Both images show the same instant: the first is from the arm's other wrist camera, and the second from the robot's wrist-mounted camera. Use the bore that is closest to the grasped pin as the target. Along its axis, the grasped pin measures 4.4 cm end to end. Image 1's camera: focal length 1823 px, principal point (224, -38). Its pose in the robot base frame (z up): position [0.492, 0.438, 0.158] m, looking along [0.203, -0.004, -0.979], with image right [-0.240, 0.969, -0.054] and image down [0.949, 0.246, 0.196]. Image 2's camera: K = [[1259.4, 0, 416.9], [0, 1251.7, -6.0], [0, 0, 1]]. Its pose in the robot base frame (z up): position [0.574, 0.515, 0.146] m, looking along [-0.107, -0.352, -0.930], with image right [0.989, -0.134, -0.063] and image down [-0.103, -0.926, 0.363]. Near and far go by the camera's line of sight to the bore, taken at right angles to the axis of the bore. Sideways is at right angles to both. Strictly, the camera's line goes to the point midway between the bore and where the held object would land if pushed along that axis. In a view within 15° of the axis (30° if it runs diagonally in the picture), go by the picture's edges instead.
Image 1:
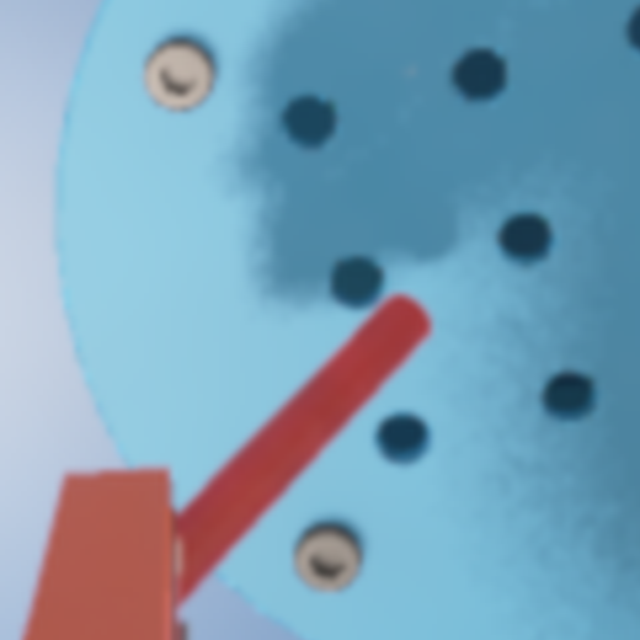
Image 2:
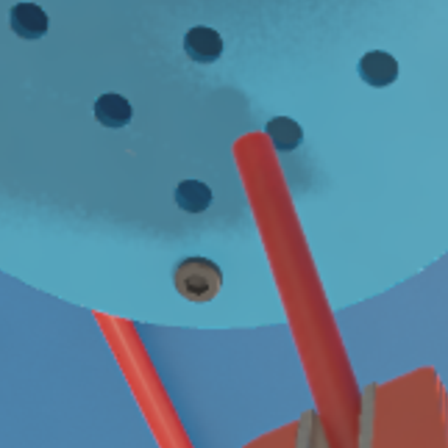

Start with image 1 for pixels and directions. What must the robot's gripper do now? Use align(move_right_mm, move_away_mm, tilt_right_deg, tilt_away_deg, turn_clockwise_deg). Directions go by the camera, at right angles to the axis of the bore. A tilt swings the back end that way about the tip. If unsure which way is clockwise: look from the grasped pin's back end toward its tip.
align(-3.5, 0.2, 33, -12, 0)
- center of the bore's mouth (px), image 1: (357, 283)
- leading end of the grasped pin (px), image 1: (407, 318)
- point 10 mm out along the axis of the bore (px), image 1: (359, 333)
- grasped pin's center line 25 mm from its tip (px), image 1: (214, 521)
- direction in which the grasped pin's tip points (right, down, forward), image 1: [0.56, -0.37, 0.74]
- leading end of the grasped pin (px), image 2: (251, 145)
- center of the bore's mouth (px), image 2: (282, 134)
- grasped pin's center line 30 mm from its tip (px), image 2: (338, 400)
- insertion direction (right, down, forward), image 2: [0.06, -0.36, 0.93]
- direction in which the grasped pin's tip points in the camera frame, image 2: [-0.34, -0.68, 0.64]
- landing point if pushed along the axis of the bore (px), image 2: (265, 109)
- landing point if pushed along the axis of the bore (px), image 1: (402, 277)
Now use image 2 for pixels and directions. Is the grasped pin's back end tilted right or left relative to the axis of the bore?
right
